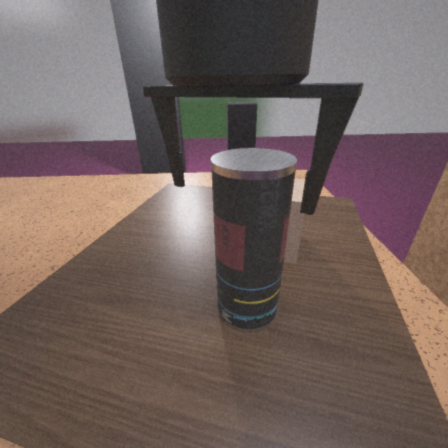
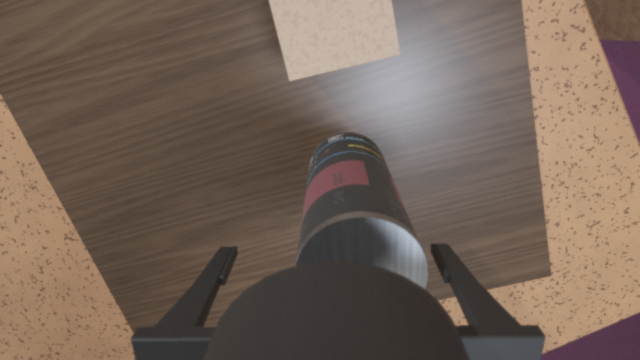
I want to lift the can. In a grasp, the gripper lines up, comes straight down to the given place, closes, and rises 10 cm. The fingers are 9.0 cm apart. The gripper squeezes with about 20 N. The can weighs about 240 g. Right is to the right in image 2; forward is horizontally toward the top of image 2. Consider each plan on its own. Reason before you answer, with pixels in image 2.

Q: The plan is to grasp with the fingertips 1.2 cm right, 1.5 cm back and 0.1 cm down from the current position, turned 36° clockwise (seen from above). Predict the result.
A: Open fingertips: (279, 226) and (430, 318)
Their height above the table: 10.5 cm
Way in: clear.
The fingers overlap it by 2.9 cm from their tips.
They meet a corner or a slope.
That's too steep for friction to hold.
Answer: It slips out as the fingers close.

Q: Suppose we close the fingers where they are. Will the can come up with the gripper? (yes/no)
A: Open fingertips: (237, 249) and (430, 247)
Their height above the table: 10.6 cm
Way in: clear.
The fingers overlap it by 2.8 cm from their tips.
Width at the pads: 5.4 cm
Once gripped, the pads press on it about 5° from head-on.
Weight: about 240 g
Center of mass: (352, 207), 0.3 cm horizontally from the middle of where it's gripped
The pads can hold that.
Answer: yes
